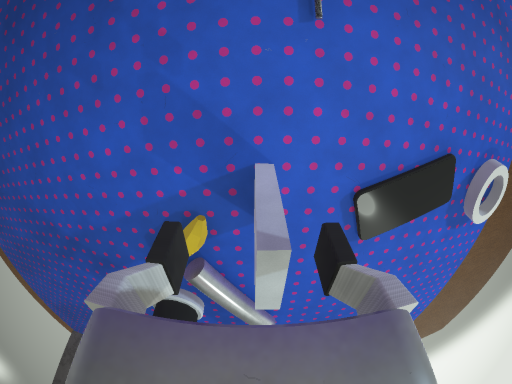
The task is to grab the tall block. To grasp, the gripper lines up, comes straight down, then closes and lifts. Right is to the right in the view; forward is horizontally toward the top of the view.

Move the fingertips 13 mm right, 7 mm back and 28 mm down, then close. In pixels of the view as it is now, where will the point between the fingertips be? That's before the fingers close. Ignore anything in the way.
(274, 217)

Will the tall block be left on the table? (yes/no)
no

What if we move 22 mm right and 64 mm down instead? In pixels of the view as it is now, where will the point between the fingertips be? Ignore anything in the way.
(281, 180)

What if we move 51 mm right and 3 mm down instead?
(348, 233)

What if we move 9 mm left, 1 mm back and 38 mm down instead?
(236, 200)
